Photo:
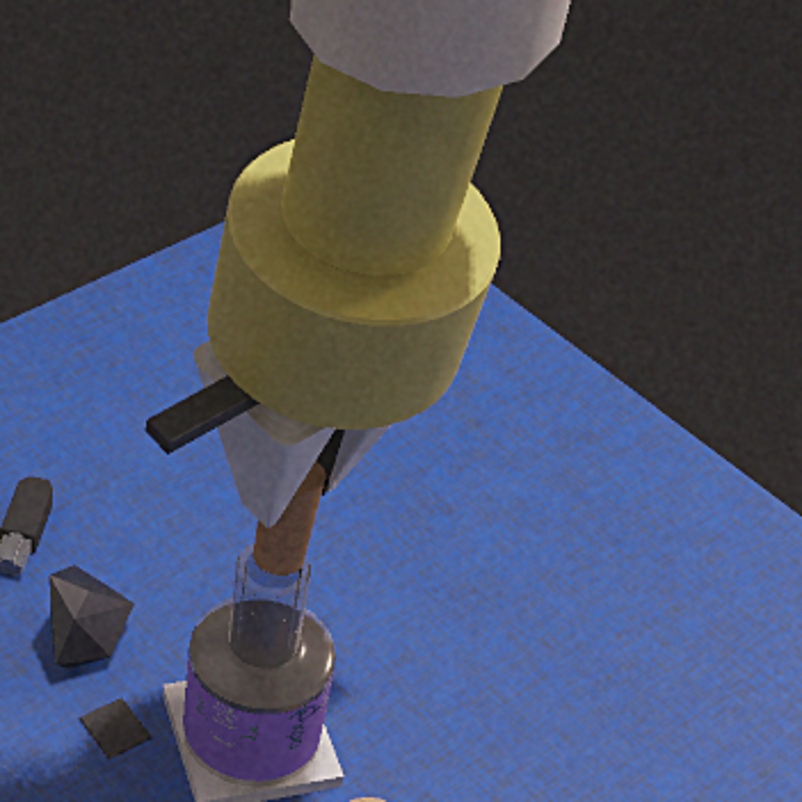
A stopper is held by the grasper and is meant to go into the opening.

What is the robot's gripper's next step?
Swing the stopper's tail end 2° to the left and 3° nearer to the camera, pivoting on its lower end. Move the stopper 1.1 mm to the left and 1.2 mm further from the camera. Then push it straight in.
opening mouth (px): [273, 567]
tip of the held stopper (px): [278, 556]
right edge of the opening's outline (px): [302, 571]
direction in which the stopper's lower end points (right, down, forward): [-0.05, 0.68, 0.73]
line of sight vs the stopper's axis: 45°
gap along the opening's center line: 6.8 mm
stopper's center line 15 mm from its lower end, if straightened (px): [282, 526]
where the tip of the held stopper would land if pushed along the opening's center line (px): [276, 570]
